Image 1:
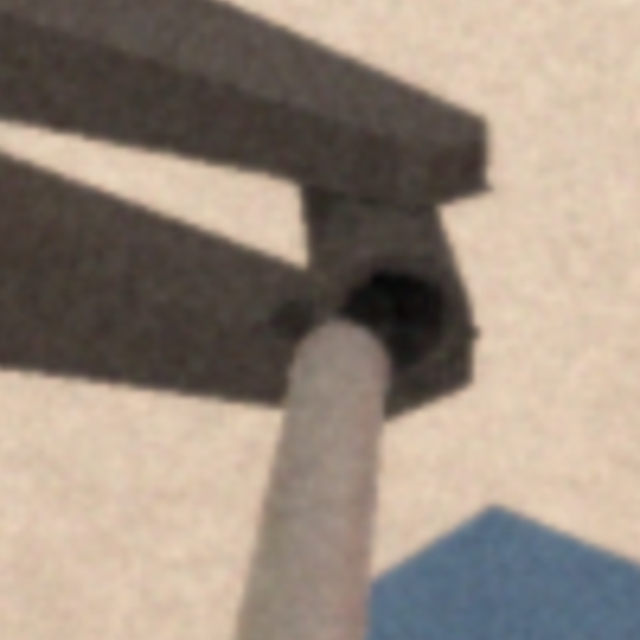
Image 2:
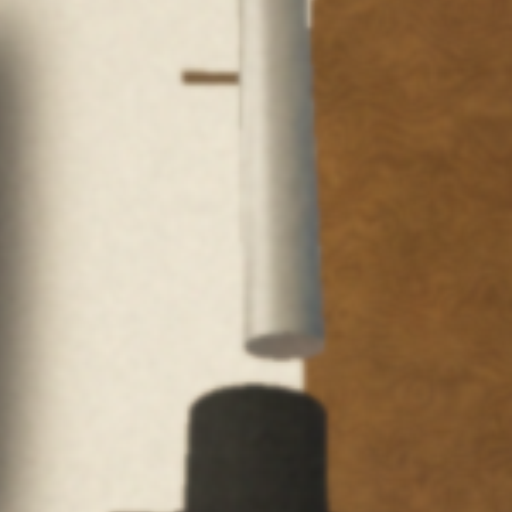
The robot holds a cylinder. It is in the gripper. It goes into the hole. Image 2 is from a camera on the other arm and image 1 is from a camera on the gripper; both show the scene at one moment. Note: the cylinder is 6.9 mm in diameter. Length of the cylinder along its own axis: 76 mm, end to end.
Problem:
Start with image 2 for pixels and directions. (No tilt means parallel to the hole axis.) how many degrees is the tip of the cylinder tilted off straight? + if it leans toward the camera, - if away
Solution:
-5.9°
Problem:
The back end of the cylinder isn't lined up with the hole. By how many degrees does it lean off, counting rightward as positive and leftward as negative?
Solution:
-2.2°
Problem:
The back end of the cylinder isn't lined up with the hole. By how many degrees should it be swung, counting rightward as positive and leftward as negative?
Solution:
+2.2°
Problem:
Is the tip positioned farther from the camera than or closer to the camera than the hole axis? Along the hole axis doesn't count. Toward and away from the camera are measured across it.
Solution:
Closer
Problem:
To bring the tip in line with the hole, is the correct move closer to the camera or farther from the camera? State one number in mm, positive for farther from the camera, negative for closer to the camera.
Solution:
4.2
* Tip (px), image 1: (340, 367)
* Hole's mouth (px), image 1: (395, 323)
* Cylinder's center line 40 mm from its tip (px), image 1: (306, 593)
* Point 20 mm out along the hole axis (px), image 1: (419, 424)
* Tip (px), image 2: (284, 347)
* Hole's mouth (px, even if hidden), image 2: (257, 410)
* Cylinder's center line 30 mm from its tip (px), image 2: (274, 54)
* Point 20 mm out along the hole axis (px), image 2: (261, 217)
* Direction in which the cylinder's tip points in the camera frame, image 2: [0.03, 0.92, -0.39]
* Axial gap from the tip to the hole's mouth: 4.0 mm
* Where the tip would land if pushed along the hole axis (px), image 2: (283, 390)
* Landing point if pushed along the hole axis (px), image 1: (337, 348)
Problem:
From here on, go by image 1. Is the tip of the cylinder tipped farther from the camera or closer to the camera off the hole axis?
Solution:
Farther
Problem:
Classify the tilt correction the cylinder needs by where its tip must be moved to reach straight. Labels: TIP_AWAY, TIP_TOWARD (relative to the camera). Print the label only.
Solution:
TIP_TOWARD
